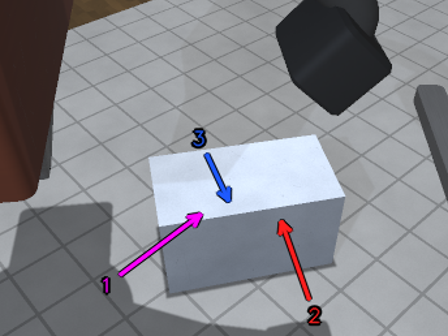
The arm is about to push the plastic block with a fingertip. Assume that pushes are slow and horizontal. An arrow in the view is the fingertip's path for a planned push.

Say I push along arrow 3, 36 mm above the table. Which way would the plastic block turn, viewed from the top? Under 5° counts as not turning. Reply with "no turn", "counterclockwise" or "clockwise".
counterclockwise
